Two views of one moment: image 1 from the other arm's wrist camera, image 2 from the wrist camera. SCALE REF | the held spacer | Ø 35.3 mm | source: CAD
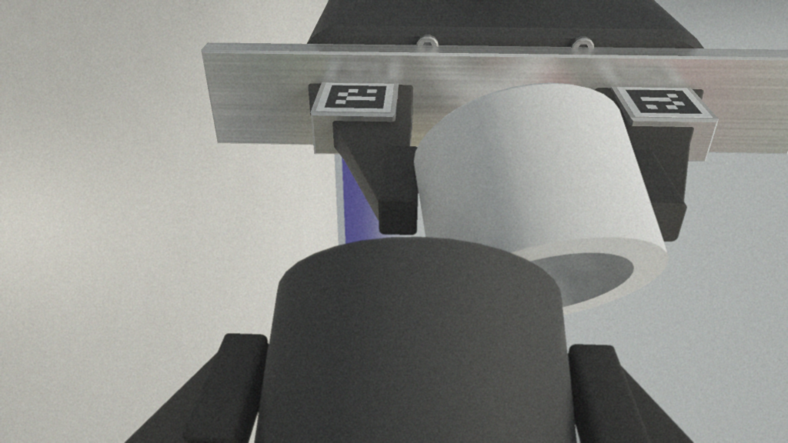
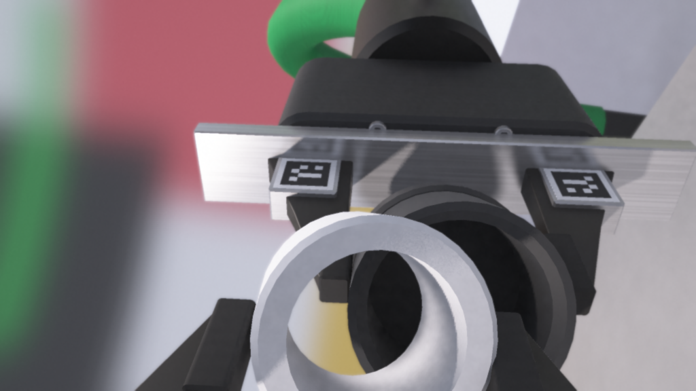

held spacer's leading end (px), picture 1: [548, 286]
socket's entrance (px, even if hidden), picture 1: [417, 306]
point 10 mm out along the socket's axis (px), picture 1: [419, 249]
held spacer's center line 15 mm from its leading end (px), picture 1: [528, 201]
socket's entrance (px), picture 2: [460, 314]
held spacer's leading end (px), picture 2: [354, 306]
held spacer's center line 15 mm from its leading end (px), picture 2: [366, 324]
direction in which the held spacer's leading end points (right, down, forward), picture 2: [-0.11, 0.01, 0.99]
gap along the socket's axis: 3 mm
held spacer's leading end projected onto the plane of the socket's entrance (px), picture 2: [355, 301]
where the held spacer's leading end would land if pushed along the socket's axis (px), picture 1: [550, 306]
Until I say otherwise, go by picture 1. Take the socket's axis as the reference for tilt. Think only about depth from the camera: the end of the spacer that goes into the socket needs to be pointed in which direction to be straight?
Toward the camera
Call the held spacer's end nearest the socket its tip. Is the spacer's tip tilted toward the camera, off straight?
No.
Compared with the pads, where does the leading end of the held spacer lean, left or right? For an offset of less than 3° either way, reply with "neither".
right
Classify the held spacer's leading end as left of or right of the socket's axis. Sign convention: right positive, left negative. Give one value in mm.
20
